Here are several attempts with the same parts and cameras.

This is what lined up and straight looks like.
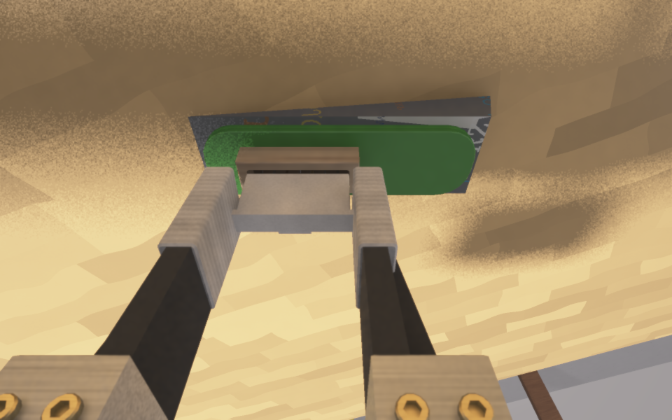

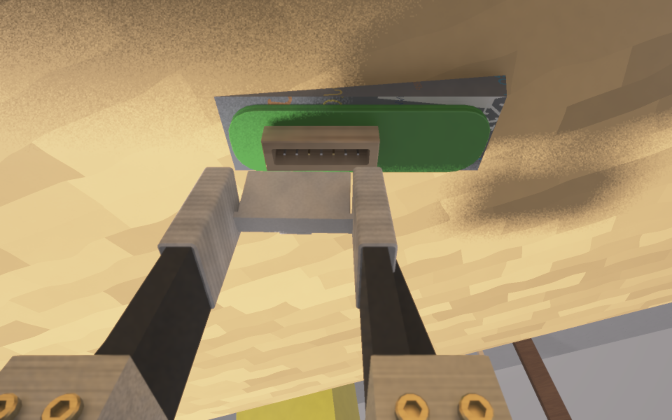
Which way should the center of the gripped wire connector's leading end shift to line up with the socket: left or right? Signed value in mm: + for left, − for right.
-6.4

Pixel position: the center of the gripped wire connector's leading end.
(299, 178)

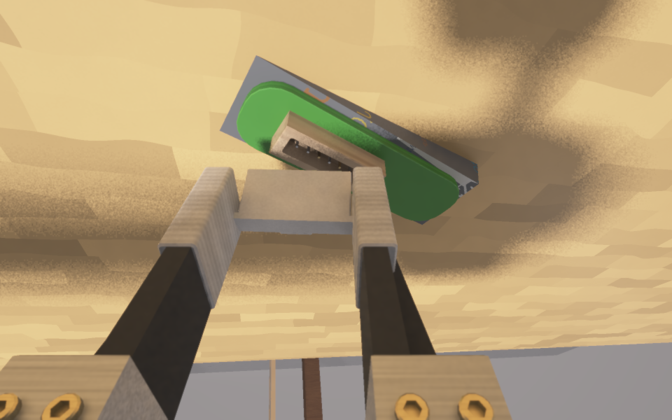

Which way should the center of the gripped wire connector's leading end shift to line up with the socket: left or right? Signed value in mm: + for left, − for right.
-9.2

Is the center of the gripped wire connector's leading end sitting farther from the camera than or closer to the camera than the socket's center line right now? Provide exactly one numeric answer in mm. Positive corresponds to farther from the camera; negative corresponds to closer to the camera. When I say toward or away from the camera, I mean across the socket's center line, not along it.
-2.4

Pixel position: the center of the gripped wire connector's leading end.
(300, 176)

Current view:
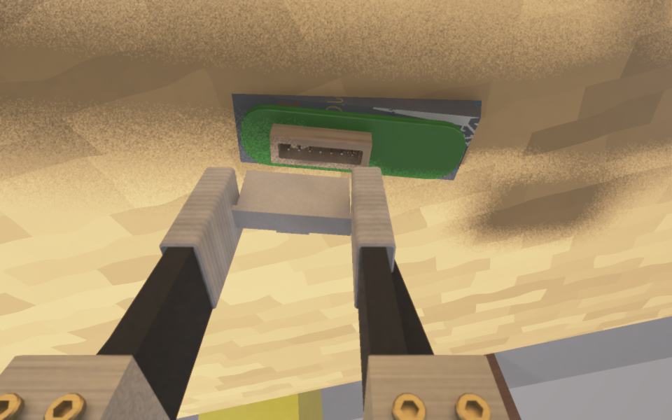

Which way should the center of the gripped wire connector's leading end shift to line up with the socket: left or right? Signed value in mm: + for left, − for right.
-6.6

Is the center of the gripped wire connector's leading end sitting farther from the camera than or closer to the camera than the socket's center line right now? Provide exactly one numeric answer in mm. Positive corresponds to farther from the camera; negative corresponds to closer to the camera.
-8.1

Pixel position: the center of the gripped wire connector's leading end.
(298, 181)

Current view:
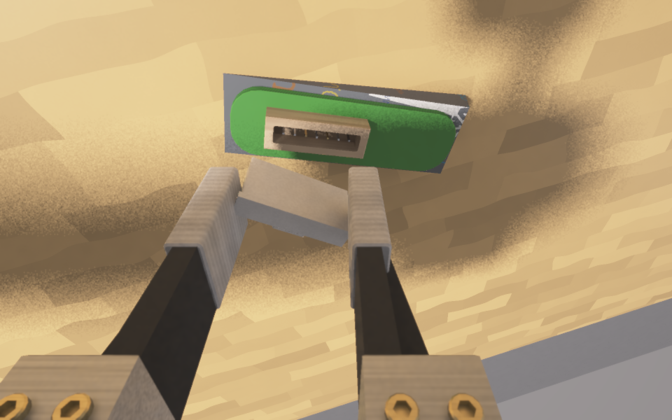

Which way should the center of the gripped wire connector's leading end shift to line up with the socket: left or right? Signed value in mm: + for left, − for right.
-7.5

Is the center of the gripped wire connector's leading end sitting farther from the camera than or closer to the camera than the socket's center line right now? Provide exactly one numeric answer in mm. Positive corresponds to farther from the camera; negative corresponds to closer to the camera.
0.4

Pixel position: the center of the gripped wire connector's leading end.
(298, 181)

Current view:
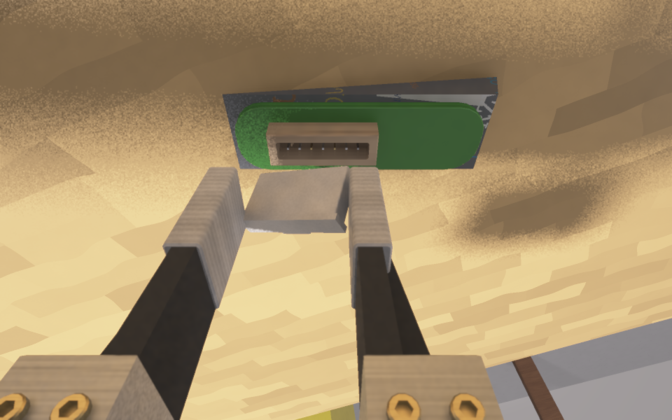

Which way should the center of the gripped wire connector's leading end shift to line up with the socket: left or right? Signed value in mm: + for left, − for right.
-5.0

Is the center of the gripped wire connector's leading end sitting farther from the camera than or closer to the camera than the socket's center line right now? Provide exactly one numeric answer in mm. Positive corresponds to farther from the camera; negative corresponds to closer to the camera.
-2.1

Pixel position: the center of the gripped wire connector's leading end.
(306, 175)

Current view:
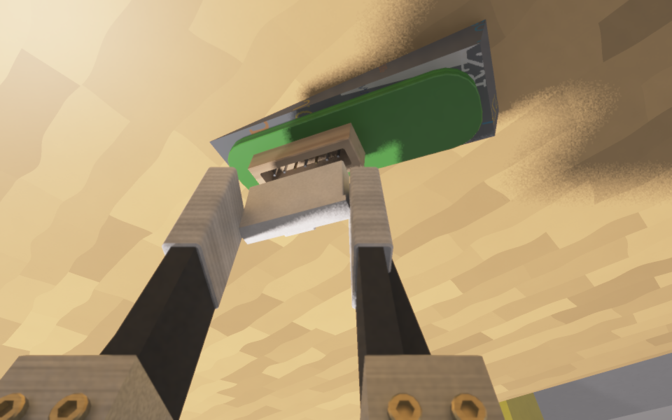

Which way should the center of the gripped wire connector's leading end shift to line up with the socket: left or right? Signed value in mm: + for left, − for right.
-0.8

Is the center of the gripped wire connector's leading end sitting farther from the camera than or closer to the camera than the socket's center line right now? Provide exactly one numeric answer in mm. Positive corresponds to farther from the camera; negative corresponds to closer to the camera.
-2.3

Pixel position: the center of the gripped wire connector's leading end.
(298, 181)

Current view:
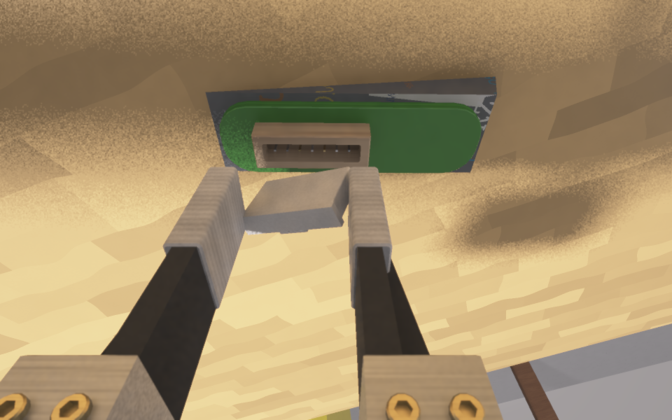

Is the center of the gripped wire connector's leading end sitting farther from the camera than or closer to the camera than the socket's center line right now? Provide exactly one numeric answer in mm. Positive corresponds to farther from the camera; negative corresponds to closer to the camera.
3.3

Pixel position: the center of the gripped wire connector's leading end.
(309, 182)
